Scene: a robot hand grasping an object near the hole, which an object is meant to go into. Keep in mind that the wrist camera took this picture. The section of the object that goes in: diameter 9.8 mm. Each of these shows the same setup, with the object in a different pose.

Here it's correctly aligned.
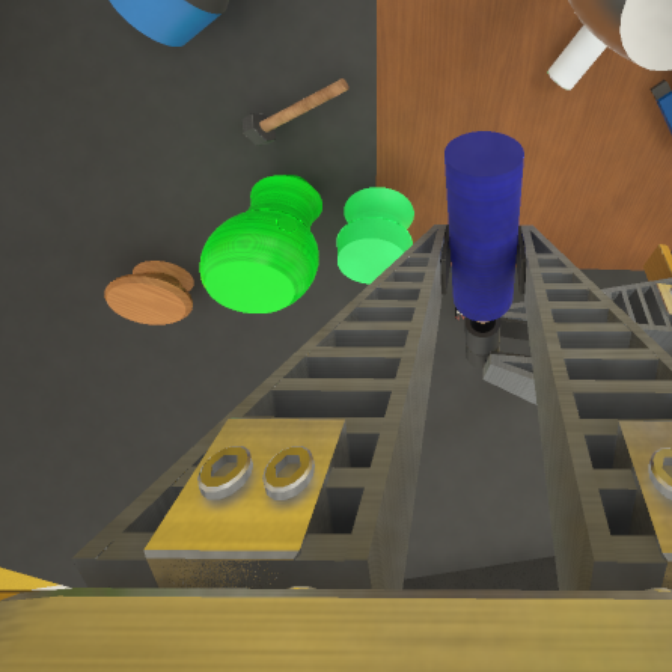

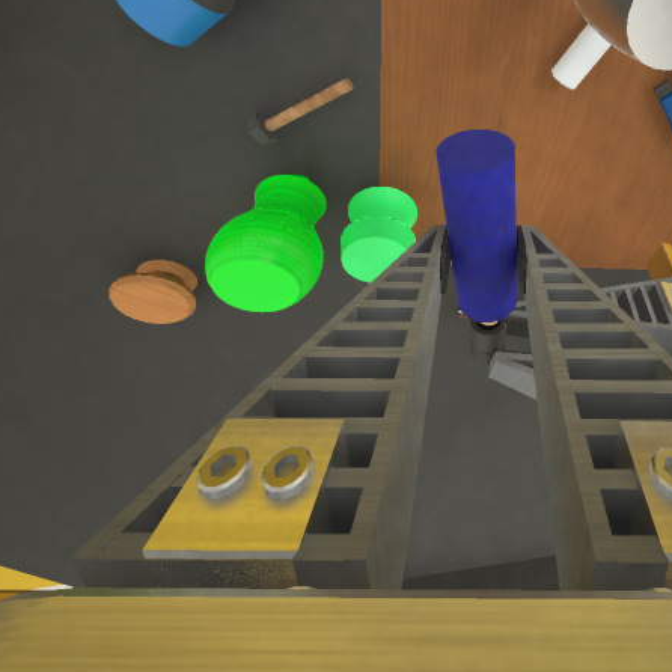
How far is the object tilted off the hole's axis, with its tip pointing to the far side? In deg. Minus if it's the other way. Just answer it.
-2
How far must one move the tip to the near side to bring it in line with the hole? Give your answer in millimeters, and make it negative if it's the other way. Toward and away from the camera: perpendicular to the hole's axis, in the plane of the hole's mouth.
-2
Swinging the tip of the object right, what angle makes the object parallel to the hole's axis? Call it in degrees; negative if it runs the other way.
-4

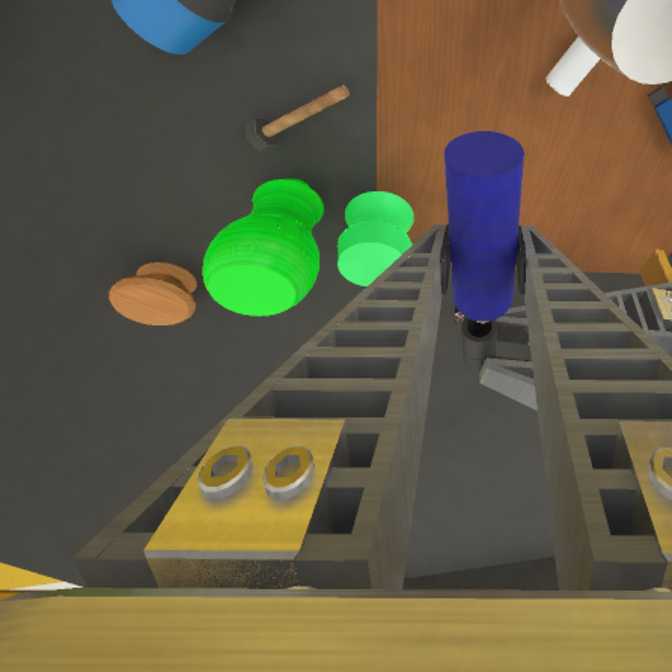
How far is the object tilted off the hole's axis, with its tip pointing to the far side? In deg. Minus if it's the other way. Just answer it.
0
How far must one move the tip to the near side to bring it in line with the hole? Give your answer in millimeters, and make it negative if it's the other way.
-1
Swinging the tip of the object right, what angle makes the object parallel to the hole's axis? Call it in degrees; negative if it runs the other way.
0

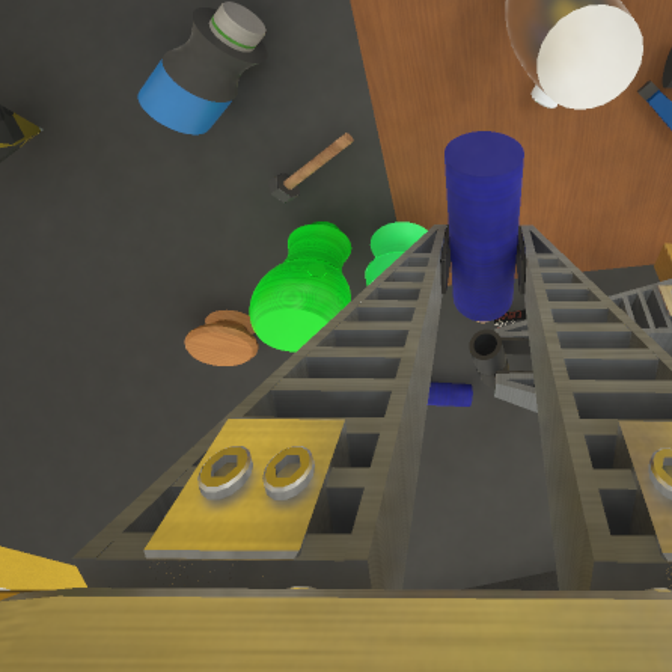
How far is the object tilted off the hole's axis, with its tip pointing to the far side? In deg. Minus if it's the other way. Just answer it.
3
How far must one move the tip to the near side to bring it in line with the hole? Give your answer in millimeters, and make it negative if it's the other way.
-4
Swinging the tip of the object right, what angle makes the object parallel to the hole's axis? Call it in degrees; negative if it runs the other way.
10

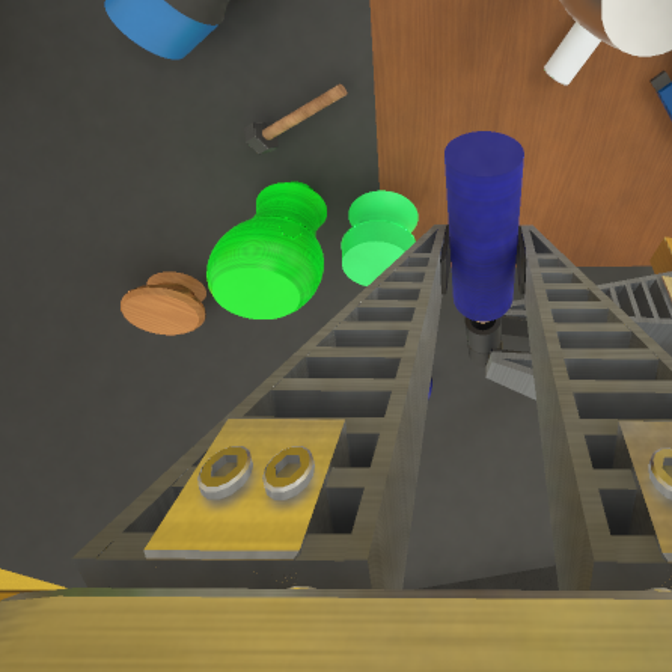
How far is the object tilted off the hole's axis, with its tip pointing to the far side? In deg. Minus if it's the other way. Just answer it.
1
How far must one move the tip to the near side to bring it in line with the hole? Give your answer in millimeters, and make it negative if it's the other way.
0
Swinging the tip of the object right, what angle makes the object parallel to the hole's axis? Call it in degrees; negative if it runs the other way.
3

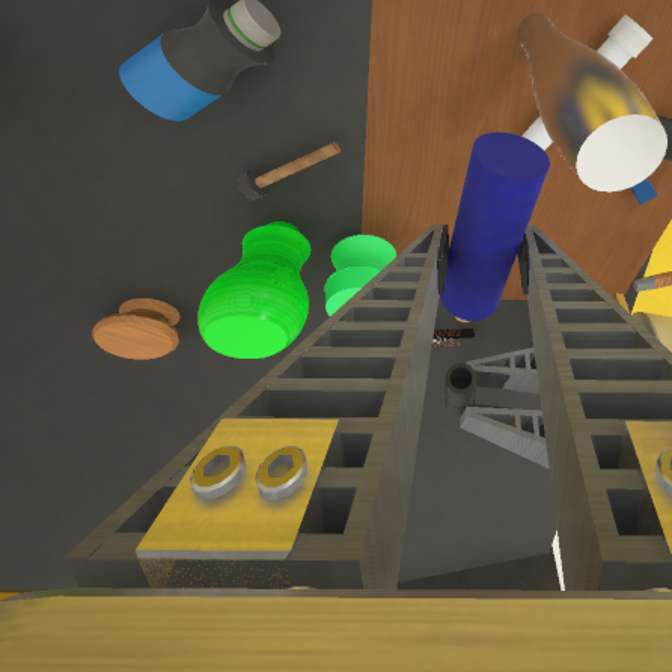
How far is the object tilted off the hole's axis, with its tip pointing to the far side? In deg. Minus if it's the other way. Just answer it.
0
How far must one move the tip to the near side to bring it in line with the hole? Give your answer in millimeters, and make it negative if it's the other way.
0
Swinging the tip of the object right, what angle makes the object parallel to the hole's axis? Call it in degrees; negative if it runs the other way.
9
